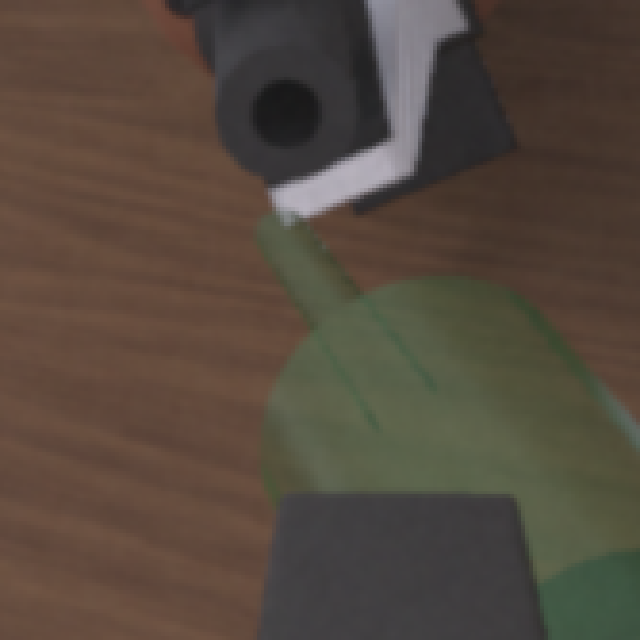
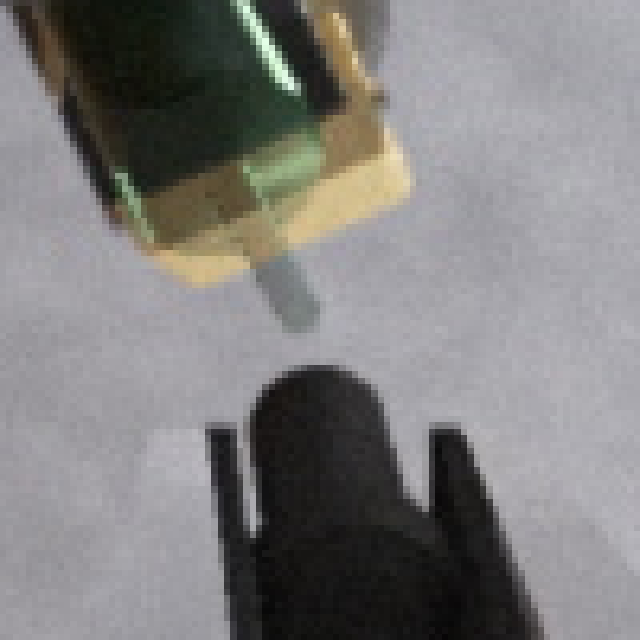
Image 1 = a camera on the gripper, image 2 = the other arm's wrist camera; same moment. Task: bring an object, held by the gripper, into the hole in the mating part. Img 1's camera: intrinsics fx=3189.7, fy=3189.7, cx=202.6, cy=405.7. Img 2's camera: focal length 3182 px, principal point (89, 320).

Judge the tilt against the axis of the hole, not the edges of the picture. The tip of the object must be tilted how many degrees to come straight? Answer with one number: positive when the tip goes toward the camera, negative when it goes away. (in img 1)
-7.0°

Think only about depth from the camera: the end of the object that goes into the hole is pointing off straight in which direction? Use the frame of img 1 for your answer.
Toward the camera

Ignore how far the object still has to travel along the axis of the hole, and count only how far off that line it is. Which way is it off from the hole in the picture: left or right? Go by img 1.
Left

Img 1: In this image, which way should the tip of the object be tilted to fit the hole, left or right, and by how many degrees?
Right, 14.5 degrees

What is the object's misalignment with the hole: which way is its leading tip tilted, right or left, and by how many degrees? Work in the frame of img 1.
Left, 14.5 degrees

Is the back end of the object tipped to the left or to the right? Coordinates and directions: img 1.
right
